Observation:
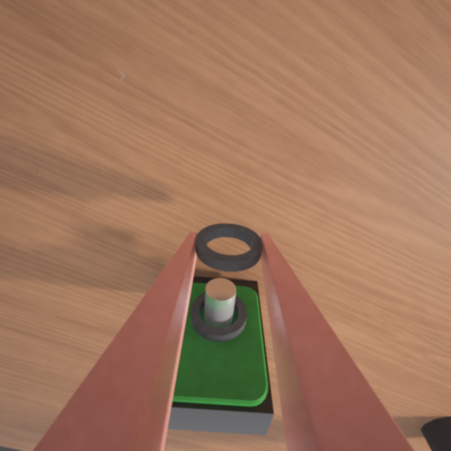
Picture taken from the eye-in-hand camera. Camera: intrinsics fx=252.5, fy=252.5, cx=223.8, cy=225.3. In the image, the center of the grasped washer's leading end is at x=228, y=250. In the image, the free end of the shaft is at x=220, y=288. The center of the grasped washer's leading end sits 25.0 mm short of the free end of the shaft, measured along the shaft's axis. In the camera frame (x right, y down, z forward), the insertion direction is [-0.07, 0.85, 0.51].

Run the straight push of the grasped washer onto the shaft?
Yes. It's lined up and straight, so slide it straight on.
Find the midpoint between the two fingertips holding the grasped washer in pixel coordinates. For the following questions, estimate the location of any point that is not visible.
x=228, y=240
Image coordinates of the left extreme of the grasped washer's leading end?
x=195, y=247
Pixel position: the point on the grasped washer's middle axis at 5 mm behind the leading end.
x=229, y=242
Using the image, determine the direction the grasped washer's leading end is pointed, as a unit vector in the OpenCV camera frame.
[-0.07, 0.86, 0.51]
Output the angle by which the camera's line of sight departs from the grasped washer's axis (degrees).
54°
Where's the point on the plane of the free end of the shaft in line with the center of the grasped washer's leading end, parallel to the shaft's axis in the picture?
x=224, y=287
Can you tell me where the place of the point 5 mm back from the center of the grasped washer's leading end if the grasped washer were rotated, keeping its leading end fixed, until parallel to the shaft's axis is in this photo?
x=229, y=242
